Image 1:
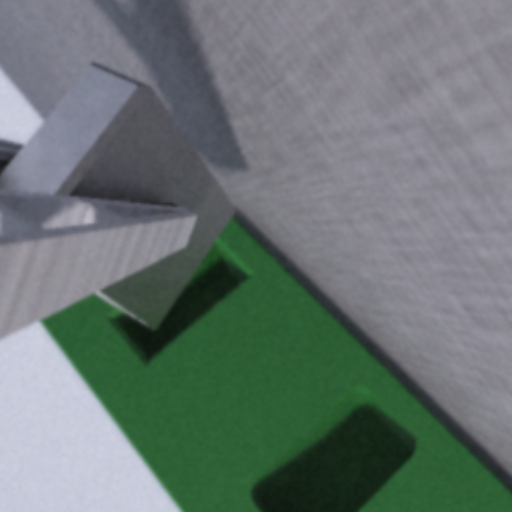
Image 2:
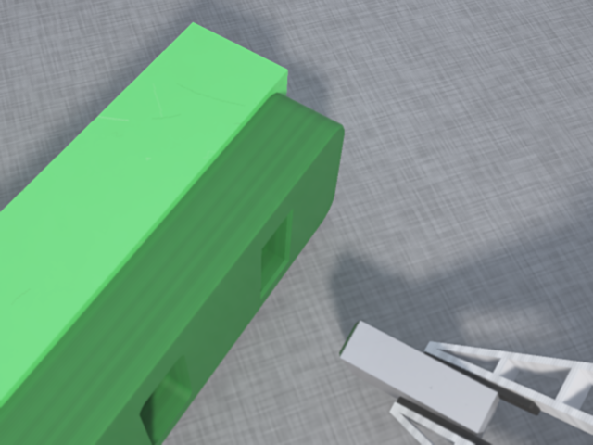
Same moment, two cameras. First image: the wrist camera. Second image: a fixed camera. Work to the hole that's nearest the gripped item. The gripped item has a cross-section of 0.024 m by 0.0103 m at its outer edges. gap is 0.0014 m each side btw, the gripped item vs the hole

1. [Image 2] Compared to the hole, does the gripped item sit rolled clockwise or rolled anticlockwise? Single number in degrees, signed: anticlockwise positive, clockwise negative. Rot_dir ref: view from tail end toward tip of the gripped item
16
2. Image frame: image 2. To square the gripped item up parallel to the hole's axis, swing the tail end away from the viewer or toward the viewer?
Away
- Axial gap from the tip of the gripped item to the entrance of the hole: 30.7 mm
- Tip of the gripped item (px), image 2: (353,347)
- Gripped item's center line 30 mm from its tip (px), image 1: (90,173)
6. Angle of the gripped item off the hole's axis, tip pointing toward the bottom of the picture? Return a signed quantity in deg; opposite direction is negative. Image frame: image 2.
2
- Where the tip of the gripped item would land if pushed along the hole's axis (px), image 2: (254,288)
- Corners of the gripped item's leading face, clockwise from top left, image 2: (355,323), (365,342), (350,368), (339,352)
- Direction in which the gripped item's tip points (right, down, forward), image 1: [0.16, 0.44, 0.89]
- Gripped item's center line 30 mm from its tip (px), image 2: (459,404)
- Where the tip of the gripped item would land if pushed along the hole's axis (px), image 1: (218,323)
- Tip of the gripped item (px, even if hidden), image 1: (175,257)
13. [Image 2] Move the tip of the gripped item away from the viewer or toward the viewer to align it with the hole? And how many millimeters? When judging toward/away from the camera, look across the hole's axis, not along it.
Away, 2.8 mm
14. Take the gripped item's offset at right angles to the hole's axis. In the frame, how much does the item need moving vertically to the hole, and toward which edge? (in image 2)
10.8 mm, toward the top edge
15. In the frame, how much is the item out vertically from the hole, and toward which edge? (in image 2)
10.8 mm, toward the bottom edge
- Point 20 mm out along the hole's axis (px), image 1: (150,252)
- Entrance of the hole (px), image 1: (180,295)
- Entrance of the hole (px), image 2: (276,255)
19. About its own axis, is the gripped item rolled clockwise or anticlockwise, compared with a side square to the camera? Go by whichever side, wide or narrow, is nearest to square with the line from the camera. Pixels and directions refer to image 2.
Clockwise
